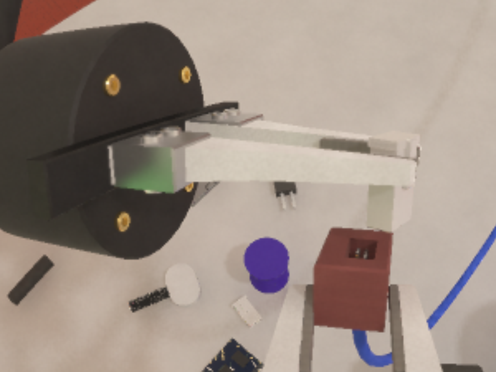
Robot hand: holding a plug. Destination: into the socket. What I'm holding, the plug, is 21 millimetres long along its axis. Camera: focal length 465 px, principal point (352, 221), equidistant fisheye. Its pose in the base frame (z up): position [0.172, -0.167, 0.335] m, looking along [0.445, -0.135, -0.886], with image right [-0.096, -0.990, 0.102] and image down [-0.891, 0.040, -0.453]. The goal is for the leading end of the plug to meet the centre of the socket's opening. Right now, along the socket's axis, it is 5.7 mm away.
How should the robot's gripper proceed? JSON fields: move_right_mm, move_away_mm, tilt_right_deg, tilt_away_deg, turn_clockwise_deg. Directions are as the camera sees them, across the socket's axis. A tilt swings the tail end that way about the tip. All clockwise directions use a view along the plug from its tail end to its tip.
{"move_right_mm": -6.2, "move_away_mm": -2.8, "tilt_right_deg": 0, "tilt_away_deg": 0, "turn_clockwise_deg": -24}

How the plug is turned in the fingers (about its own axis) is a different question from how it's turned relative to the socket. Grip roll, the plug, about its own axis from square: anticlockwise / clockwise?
clockwise

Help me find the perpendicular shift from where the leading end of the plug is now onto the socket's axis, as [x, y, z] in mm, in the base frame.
[-0.9, 6.6, 1.1]

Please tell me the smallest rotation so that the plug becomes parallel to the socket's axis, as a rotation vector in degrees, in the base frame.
[0, 0, 0]

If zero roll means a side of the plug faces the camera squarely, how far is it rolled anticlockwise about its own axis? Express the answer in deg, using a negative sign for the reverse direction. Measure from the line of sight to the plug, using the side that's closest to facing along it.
-24.9

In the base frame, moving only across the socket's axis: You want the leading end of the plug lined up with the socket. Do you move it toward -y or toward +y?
+y
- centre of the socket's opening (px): (361, 248)
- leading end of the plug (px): (389, 223)
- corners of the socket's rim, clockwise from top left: (349, 238), (377, 240), (374, 259), (343, 257)
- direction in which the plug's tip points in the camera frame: [-0.04, 0.93, 0.35]
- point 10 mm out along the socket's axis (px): (363, 208)
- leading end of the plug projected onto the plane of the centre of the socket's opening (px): (387, 245)
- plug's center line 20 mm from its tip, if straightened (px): (394, 141)
